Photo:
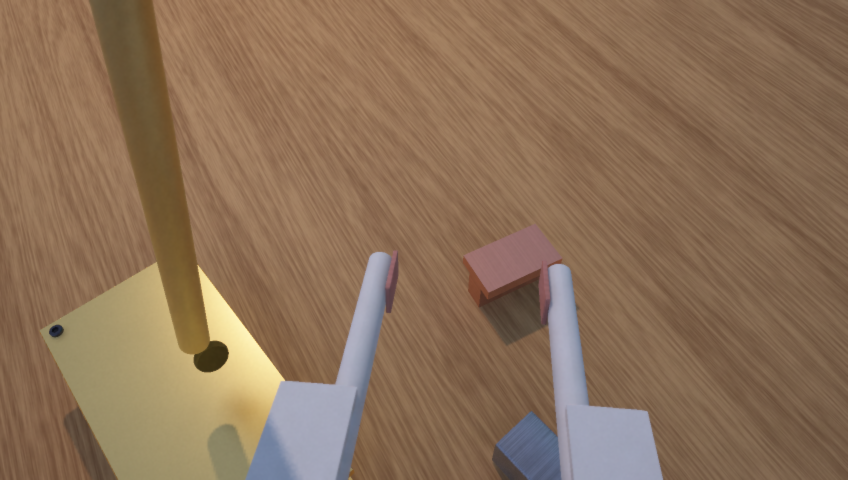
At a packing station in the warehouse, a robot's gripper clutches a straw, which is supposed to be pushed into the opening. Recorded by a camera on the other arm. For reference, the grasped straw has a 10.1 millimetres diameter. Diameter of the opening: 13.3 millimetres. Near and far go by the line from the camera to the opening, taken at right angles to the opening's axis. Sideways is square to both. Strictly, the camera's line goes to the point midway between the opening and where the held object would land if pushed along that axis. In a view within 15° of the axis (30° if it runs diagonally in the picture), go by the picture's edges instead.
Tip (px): (194, 340)
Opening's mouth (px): (211, 356)
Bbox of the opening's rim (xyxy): [193, 340, 228, 372]
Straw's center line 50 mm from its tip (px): (175, 254)
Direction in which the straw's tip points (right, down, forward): [-0.19, 0.60, 0.78]
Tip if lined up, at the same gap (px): (186, 318)
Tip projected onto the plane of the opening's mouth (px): (218, 376)

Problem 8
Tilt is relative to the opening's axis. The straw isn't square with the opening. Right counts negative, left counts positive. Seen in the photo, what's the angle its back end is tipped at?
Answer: -10°

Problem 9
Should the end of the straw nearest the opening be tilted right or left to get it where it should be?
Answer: right

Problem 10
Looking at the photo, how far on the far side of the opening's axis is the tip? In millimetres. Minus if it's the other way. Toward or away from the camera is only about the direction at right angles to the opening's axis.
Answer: -9.4

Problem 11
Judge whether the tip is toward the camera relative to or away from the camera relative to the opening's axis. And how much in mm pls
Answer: Toward, 9.4 mm
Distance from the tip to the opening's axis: 9.5 mm
